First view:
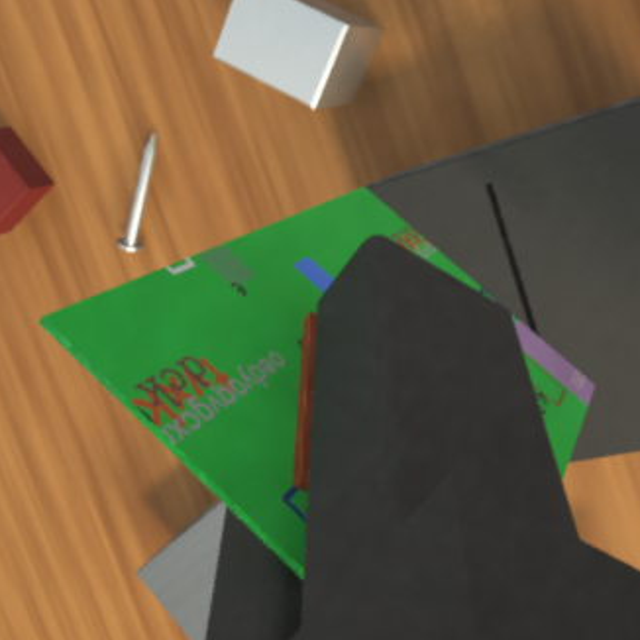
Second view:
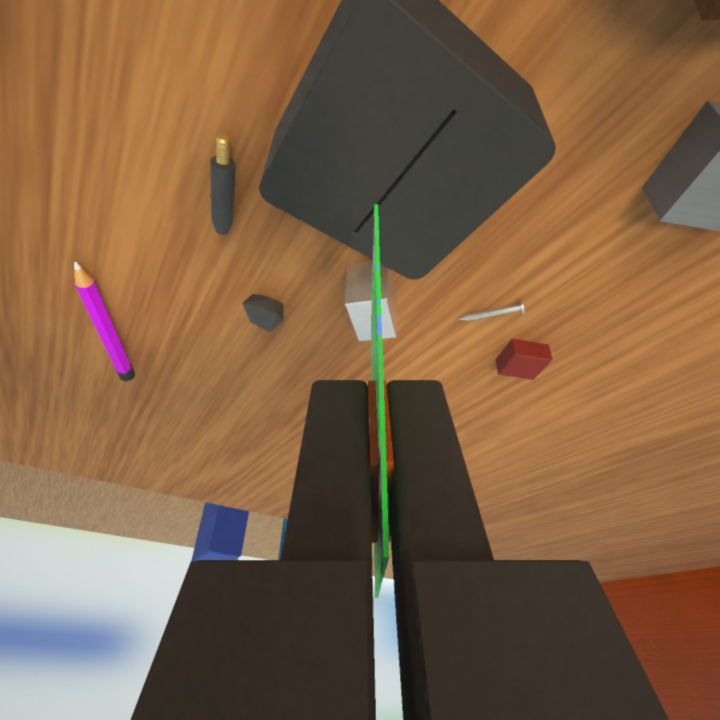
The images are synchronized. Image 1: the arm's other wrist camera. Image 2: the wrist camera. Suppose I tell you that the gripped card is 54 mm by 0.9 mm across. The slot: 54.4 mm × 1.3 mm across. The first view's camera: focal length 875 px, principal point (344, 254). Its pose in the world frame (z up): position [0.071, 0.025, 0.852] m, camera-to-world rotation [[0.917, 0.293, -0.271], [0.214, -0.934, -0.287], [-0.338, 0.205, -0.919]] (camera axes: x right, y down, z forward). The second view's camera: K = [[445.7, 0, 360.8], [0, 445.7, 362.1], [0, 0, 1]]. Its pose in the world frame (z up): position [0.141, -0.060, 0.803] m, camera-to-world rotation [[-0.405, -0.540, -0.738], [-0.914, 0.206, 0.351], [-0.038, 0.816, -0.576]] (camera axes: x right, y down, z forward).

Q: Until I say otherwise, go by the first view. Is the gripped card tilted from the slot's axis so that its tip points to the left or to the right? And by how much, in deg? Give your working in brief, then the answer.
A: Tip at (475, 284)
50 mm back along its center line: (379, 381)
If it were straight, that would be at (396, 378)
The difference has a component of 17.1 px to the left
At about 7.59 px/mm, that's 17.1 / 7.59 = 2.3 mm
Its tail end leans asin(2.3 / 50) = 3° that way, so its tip points to the right
=> 3° right
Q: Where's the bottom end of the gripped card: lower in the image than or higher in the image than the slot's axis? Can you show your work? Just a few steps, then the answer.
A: Tip at (475, 284), slot at (524, 302)
Gap along the axis ≈ 35.8 mm
Pushed straight in, it lands at (508, 245)
Its miss has a component of 55.5 px toward the top of the picture
Scale that way ≈ 4.47 px/mm
Offset = 55.5 / 4.47 = 12.4 mm
=> higher
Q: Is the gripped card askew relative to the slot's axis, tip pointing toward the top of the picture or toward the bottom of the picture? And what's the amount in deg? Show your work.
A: Tip at (475, 284)
50 mm back along its center line: (379, 381)
If it were straight, that would be at (396, 378)
The difference has a component of 4.9 px toward the bottom of the picture
At about 7.43 px/mm, that's 4.9 / 7.43 = 0.7 mm
Its tail end leans asin(0.7 / 50) = 1° that way, so its tip points toward the top of the picture
=> 1° up
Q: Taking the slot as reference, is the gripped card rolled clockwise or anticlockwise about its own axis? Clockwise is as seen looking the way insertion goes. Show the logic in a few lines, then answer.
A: Across its tip, its midline runs from (368, 192) to (587, 381)
Matched to the slot, that would run from (432, 147) to (516, 417)
So it's rolled about 34° anticlockwise
=> anticlockwise
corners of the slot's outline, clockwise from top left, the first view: (486, 188), (492, 187), (562, 413), (556, 414)
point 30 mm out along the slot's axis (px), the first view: (501, 343)
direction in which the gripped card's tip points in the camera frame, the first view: [0.38, -0.21, 0.90]
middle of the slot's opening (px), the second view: (398, 179)
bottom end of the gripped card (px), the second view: (373, 277)
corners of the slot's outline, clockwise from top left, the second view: (451, 112), (454, 115), (357, 232), (354, 230)
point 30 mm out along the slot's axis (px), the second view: (399, 238)
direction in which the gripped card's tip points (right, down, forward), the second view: [0.00, -0.83, 0.55]
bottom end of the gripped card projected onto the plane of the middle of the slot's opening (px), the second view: (375, 206)
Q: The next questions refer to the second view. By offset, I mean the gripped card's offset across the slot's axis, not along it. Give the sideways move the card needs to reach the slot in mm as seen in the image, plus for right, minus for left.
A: +7.9 mm
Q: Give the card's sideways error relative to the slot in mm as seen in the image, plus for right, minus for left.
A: -7.9 mm
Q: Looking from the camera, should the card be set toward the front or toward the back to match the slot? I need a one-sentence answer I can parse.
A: It should be set toward the front.
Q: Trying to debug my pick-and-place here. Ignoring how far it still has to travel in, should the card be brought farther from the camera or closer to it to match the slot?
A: Closer
